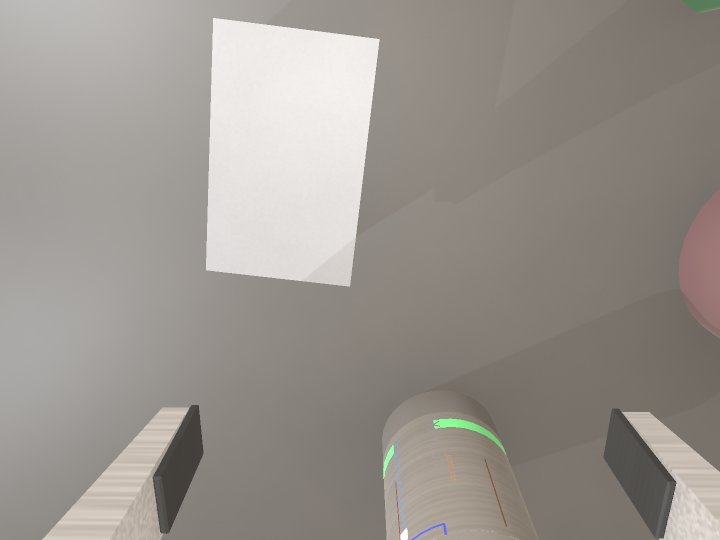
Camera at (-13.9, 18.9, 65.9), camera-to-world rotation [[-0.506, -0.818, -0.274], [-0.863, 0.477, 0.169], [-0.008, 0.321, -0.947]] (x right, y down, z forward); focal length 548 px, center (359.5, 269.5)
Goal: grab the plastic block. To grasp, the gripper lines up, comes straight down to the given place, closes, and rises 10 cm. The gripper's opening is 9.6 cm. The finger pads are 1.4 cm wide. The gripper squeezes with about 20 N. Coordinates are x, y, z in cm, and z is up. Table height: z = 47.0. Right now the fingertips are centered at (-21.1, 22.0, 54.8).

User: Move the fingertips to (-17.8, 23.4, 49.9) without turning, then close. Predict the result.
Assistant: It slips out as the fingers close.
